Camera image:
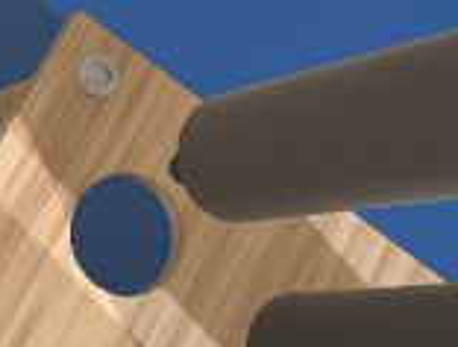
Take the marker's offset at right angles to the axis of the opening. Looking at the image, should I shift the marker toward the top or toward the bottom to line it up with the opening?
Shift it toward the bottom of the image.
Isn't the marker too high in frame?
Yes
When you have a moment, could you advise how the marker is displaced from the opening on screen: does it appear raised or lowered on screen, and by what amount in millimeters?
Raised, 6 mm
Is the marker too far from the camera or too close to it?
Too far from the camera, by 6 mm.
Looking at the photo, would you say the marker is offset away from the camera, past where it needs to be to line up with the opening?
Yes
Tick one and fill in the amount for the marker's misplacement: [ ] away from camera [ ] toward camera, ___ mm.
Away from camera, 6 mm
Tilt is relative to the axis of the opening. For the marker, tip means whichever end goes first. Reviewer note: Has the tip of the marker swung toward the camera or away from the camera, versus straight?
The tip has swung 3° away from the camera.
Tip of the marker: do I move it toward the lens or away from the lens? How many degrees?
Toward the lens, 3°
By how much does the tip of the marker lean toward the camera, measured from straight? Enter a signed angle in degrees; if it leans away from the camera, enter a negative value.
-3°
